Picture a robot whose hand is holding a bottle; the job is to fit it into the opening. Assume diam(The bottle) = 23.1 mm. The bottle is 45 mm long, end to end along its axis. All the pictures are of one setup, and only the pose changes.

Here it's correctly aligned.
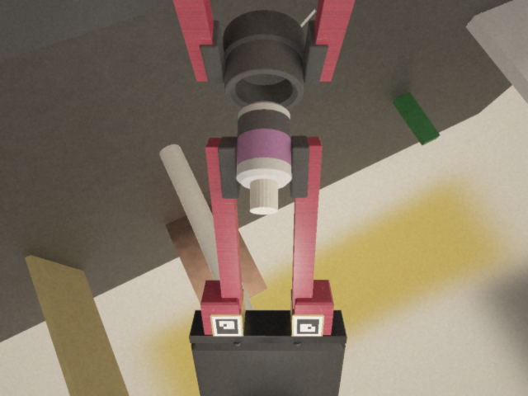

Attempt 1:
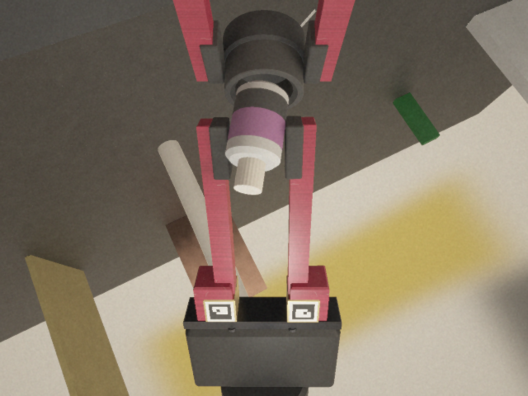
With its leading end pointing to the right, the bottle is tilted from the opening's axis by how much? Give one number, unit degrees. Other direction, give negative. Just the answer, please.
8

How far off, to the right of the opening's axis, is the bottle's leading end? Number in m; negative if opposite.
0.000

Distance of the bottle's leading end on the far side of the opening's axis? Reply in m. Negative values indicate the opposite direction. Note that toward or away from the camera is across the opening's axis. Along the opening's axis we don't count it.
-0.004

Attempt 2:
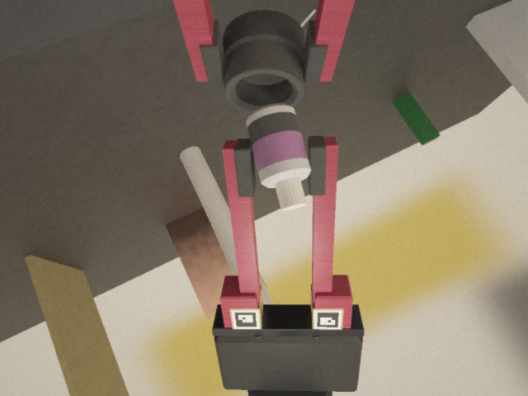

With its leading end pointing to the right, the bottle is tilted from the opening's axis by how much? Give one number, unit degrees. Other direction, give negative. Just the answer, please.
-14

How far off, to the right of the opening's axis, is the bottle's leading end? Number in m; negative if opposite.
0.002

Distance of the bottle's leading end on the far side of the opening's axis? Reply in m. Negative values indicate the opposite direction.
0.006

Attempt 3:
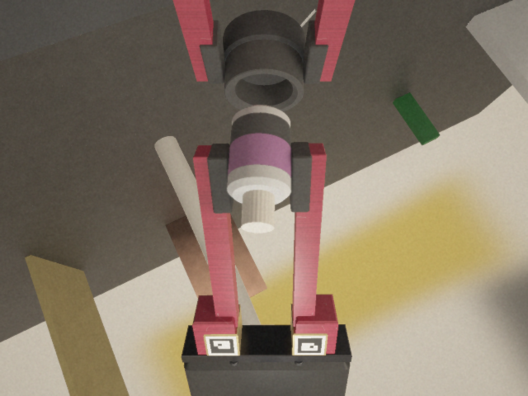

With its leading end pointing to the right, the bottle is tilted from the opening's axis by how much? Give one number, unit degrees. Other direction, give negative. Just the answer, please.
2

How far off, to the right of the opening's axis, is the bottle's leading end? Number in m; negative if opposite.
-0.001

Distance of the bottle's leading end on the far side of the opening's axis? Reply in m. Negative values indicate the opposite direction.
-0.014

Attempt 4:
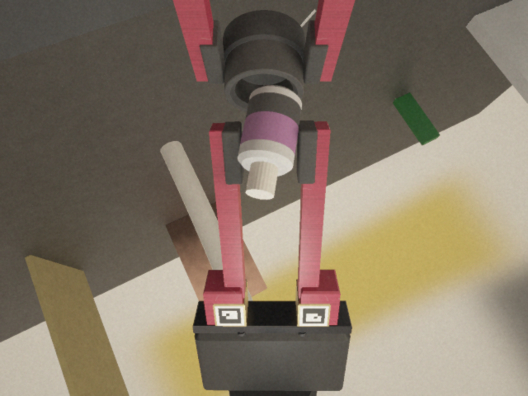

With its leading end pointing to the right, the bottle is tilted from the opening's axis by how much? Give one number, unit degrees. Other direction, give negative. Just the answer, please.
9

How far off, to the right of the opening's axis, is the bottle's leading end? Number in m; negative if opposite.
0.005

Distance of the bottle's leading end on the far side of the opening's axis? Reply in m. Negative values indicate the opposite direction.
-0.003

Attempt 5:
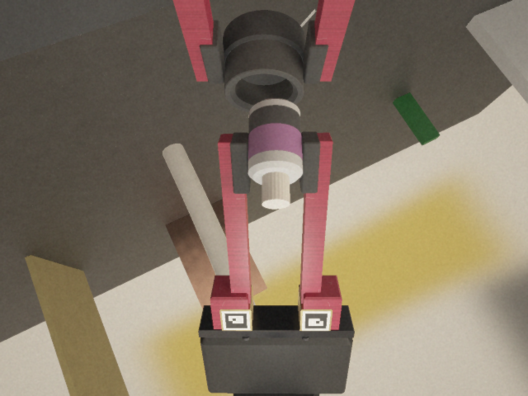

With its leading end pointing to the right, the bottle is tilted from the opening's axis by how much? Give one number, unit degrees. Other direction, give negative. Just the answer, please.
0

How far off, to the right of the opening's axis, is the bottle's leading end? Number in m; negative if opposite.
0.005

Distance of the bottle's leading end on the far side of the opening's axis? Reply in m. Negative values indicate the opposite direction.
0.003

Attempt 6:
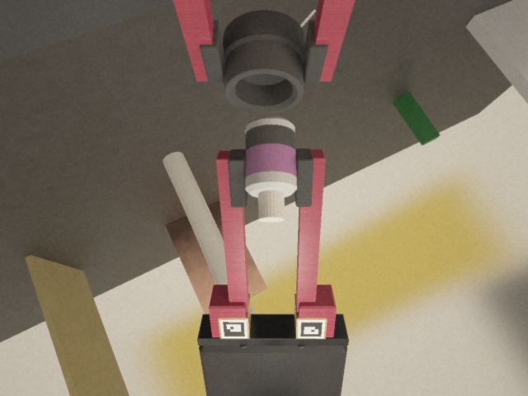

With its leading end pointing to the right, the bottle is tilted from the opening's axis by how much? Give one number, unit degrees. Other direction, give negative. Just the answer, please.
-1

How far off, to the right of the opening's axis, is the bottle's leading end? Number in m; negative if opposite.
0.003

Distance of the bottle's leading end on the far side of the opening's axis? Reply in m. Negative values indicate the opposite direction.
0.010

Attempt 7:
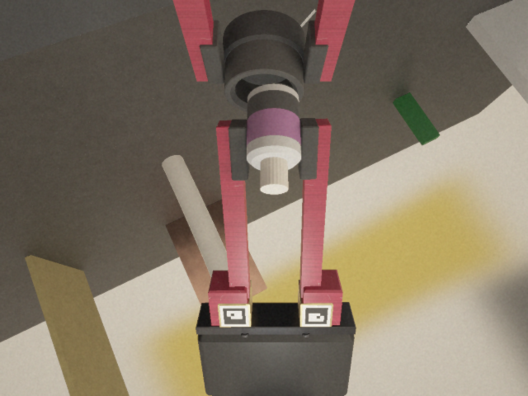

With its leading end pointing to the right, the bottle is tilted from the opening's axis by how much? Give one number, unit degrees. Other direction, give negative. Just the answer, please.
0

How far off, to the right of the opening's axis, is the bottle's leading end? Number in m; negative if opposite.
0.004

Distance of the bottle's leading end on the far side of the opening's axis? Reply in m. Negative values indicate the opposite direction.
0.001
